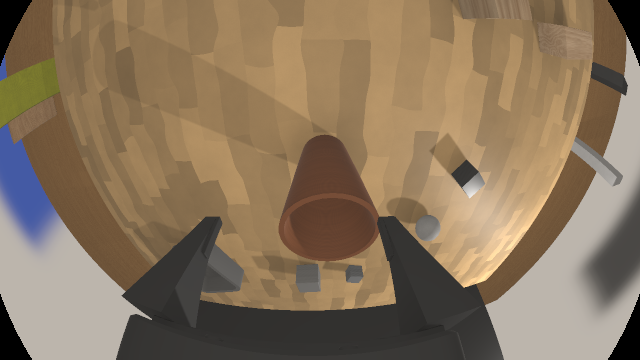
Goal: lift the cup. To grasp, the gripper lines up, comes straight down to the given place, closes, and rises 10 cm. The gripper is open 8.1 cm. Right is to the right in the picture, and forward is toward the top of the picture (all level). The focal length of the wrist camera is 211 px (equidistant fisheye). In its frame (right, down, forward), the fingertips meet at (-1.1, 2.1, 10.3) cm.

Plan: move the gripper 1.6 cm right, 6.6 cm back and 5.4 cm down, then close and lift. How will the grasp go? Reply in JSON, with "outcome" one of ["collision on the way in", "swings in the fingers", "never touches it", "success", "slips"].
{"outcome": "slips"}

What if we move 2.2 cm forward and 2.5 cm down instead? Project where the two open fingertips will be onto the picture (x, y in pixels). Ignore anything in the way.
(226, 159) and (372, 157)

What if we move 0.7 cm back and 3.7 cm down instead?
(242, 188) and (363, 186)

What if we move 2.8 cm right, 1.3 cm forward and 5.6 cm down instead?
(283, 147) and (398, 147)

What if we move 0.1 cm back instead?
(222, 220) and (377, 220)

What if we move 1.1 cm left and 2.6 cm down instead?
(219, 189) and (349, 189)

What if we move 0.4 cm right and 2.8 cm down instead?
(241, 188) and (373, 187)

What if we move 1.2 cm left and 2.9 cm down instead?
(219, 186) and (347, 185)

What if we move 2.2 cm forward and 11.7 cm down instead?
(262, 111) and (349, 109)
